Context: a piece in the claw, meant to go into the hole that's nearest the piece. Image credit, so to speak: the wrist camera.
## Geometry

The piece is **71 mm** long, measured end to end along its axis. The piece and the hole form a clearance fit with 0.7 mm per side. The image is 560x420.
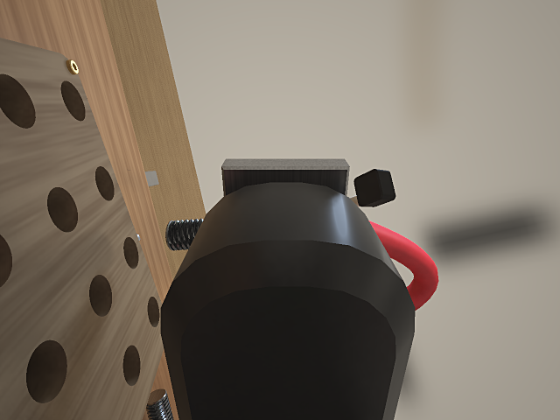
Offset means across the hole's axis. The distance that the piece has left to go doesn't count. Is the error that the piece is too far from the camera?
No

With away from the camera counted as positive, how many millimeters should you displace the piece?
10 mm

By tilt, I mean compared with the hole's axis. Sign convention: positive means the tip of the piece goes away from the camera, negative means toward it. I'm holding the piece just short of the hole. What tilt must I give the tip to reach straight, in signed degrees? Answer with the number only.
-5

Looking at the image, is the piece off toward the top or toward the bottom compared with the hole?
It's off toward the top of the image.

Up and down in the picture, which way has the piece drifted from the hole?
Up

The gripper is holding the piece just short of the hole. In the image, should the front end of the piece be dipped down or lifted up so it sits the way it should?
down

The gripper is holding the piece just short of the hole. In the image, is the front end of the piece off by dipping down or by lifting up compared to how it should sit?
up
